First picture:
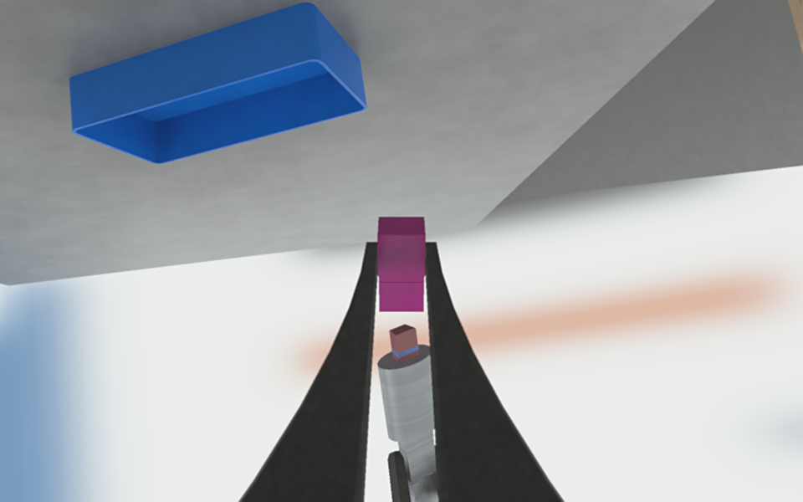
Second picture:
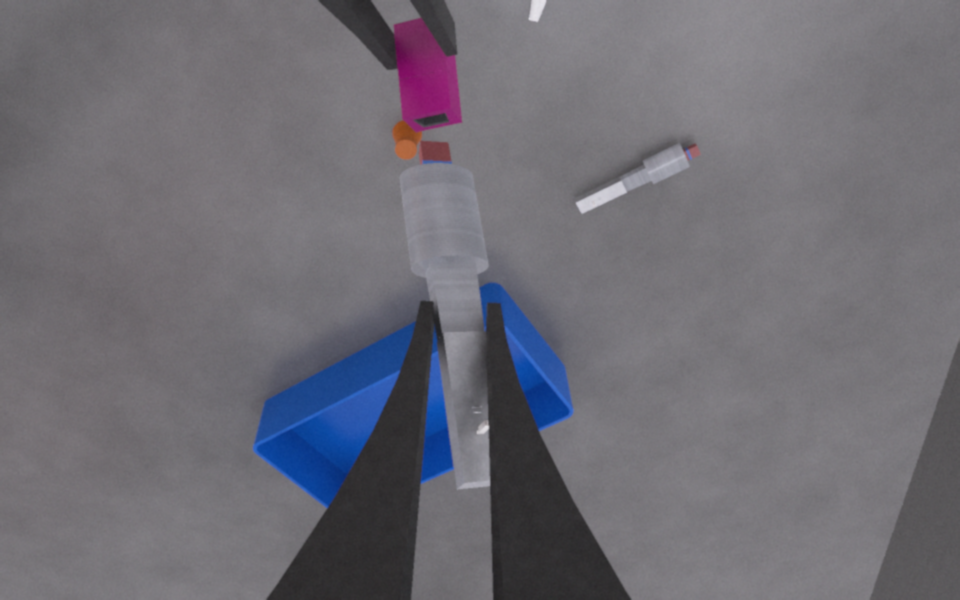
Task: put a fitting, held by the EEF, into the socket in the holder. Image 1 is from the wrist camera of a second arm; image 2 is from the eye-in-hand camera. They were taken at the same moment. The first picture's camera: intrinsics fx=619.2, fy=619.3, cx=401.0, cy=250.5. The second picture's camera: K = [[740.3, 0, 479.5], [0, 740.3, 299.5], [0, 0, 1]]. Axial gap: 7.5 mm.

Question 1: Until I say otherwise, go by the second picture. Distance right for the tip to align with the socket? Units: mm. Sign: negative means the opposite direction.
+0.8
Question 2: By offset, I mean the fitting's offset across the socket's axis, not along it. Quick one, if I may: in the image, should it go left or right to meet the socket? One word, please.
right
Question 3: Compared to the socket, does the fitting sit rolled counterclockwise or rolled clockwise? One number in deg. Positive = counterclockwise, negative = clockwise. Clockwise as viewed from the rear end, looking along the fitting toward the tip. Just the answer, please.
-35
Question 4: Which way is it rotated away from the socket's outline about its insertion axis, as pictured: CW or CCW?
CW
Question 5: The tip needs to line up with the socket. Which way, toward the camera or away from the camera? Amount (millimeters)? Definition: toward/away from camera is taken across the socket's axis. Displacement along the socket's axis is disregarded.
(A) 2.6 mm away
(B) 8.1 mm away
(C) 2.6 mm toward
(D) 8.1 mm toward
A
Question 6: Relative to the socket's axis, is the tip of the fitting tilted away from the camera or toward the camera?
Away
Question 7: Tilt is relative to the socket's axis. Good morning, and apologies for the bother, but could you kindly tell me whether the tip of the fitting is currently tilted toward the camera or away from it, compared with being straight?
Away
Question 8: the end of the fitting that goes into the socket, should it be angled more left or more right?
right
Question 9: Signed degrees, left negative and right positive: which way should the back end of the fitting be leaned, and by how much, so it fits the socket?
-3°
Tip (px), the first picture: (401, 329)
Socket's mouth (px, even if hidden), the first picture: (401, 301)
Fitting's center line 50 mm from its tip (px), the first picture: (420, 478)
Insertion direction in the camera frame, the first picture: [0.00, -0.85, -0.53]
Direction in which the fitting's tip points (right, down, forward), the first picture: [-0.12, -0.94, -0.32]
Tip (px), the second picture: (432, 146)
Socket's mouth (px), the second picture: (432, 120)
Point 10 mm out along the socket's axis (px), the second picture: (436, 160)
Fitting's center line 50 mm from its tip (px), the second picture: (462, 345)
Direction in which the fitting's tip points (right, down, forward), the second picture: [-0.15, -0.90, 0.41]
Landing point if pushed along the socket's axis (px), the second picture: (429, 116)
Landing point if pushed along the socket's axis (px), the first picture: (401, 307)
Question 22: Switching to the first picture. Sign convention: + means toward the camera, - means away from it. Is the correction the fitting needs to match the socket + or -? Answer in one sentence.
The correction is -.
